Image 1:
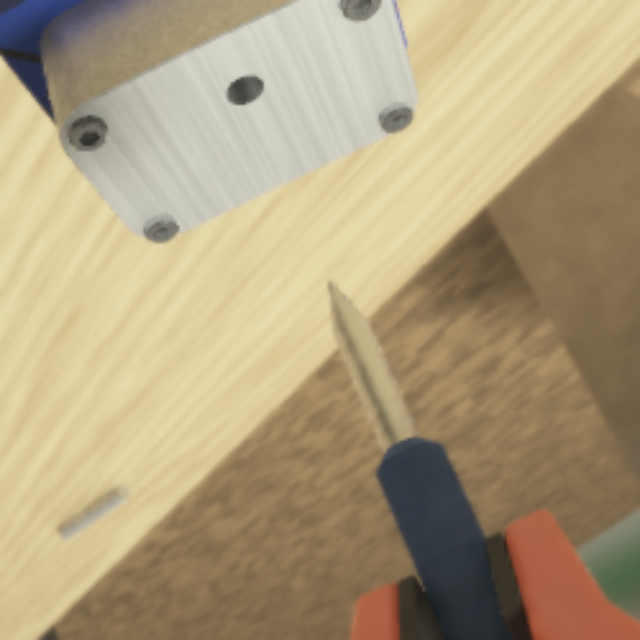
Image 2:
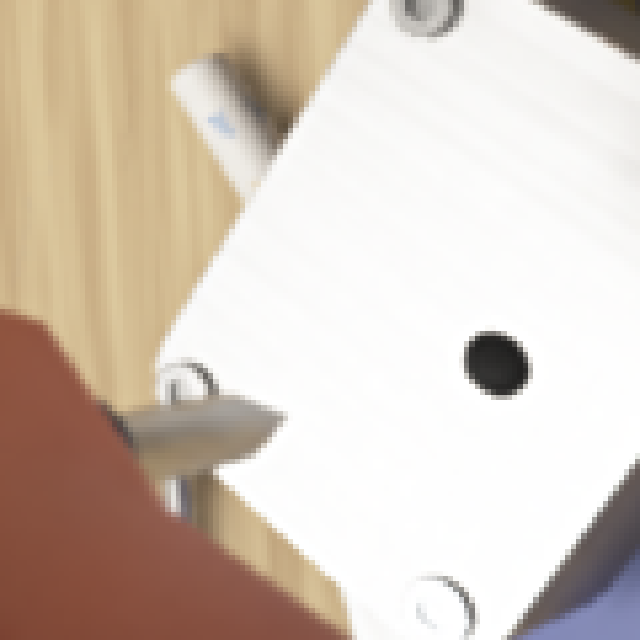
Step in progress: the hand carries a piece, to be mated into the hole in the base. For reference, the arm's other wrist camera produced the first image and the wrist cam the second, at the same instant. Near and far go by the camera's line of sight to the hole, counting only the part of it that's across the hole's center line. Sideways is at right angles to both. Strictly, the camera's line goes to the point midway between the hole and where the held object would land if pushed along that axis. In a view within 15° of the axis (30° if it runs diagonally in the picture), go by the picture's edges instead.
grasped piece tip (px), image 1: (330, 282)
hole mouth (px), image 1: (245, 90)
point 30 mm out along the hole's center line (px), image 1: (303, 223)
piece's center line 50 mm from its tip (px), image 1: (477, 612)
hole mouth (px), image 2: (496, 364)
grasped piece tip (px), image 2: (286, 415)
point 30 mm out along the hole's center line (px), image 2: (347, 395)
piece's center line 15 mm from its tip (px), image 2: (185, 437)
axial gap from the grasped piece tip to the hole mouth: 41.6 mm
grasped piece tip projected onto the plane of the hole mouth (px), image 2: (502, 369)
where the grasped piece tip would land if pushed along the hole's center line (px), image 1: (244, 87)
